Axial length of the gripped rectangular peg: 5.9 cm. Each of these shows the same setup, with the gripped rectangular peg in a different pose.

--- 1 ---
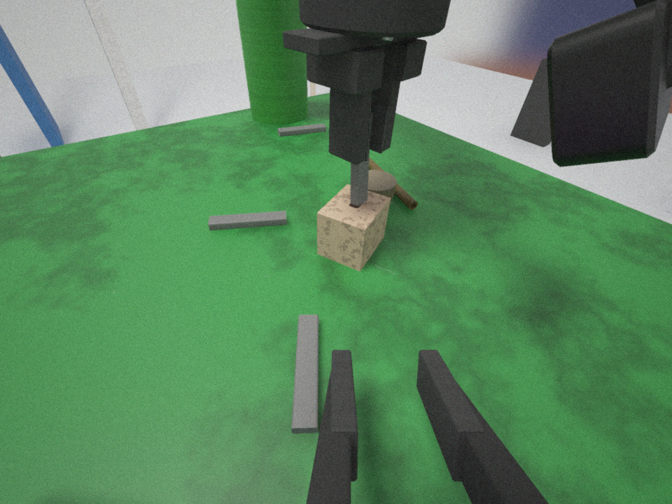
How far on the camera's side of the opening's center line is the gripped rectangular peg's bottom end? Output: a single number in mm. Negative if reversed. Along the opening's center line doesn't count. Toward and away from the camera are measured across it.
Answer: 0
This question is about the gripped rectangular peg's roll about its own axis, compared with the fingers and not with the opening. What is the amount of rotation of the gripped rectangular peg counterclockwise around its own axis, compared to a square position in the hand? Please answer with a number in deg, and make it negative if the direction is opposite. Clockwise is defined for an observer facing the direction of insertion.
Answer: 0.2

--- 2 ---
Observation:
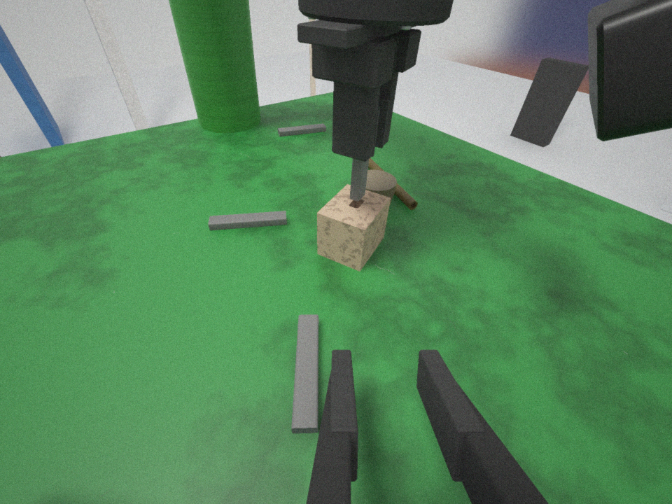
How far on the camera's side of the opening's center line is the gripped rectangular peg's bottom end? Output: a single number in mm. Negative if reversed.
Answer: 0
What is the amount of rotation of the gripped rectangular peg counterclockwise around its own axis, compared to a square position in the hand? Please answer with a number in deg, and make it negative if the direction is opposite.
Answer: 0.0

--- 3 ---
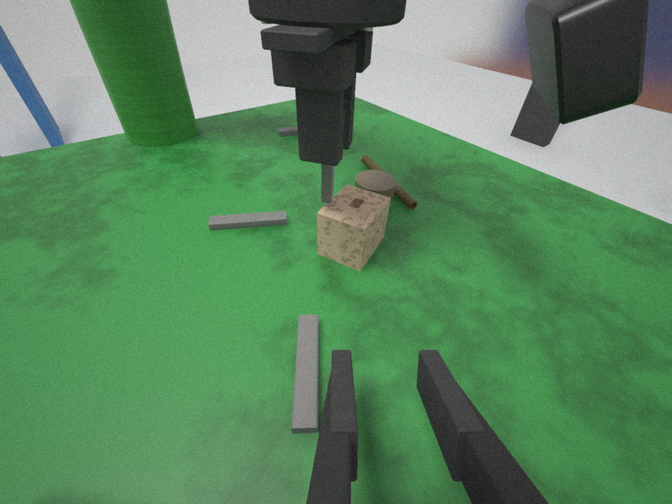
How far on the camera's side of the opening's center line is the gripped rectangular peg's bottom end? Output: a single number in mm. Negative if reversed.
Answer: 2
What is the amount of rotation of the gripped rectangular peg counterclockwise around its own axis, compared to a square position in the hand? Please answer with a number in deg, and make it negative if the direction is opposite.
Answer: 7.0

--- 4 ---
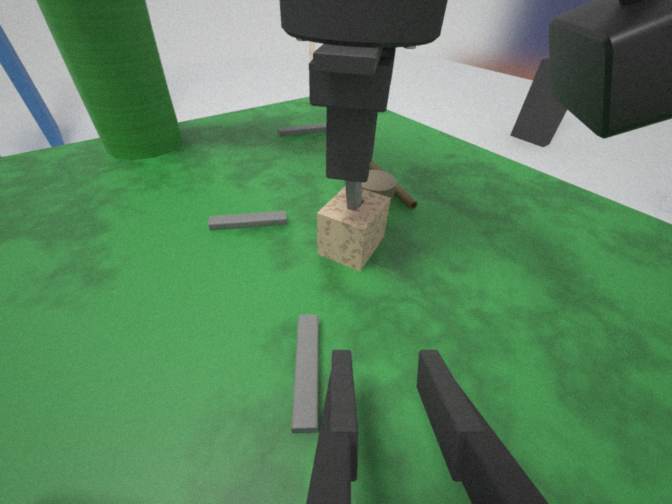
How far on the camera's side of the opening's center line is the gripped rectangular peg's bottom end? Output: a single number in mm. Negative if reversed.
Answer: 4
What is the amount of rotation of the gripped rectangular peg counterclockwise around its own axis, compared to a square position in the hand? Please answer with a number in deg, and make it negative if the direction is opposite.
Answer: -16.2
